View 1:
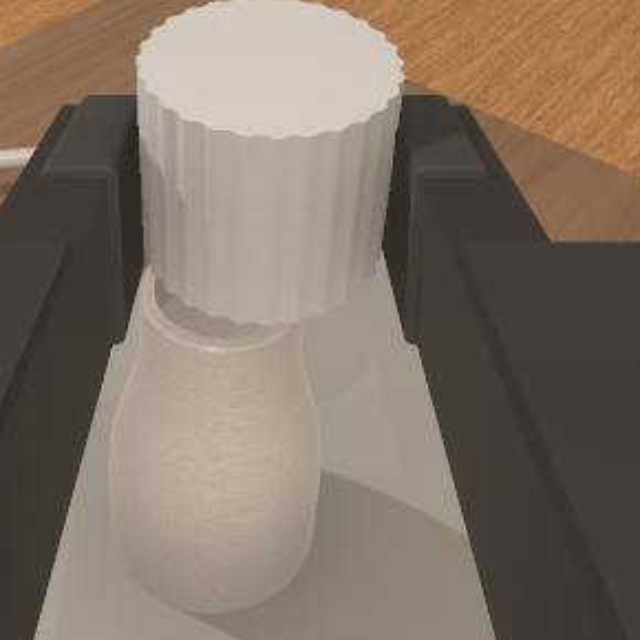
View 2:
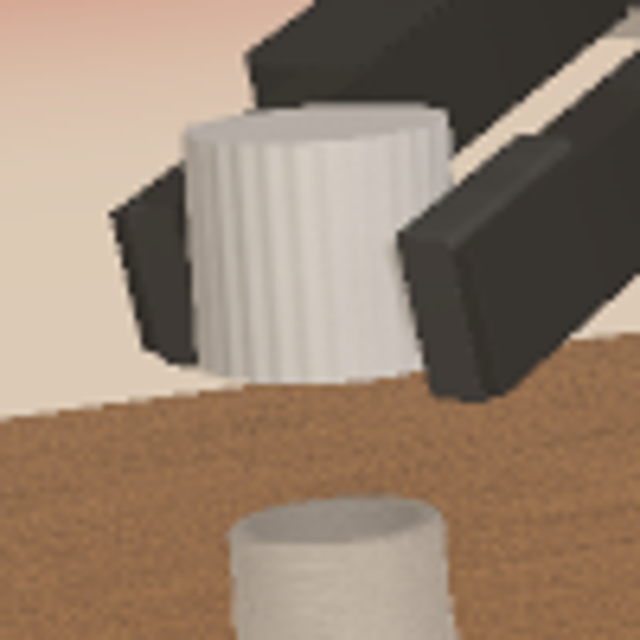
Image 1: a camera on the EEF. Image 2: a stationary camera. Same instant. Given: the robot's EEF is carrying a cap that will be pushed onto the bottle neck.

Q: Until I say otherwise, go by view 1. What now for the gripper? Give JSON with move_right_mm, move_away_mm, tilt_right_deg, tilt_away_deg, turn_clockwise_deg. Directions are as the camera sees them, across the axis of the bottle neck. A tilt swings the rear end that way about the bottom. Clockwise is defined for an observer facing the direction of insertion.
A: {"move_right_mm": -5.3, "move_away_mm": 8.9, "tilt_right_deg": 1, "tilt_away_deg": 1, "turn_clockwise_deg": 0}
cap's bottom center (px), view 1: [261, 239]
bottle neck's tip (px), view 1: [223, 288]
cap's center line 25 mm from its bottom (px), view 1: [269, 88]
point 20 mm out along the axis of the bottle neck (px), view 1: [227, 186]
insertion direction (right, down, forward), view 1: [-0.05, 0.82, 0.57]
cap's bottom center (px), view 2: [331, 357]
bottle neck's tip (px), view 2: [334, 520]
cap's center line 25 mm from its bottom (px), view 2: [317, 156]
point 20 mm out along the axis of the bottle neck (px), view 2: [320, 357]
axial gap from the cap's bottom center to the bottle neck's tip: 18 mm
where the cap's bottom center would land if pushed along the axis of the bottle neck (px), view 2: [343, 500]
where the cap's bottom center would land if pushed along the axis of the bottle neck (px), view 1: [255, 331]

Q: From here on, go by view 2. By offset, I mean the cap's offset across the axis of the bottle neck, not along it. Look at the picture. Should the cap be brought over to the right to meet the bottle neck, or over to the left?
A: left

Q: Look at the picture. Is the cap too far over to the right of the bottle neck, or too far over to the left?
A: right
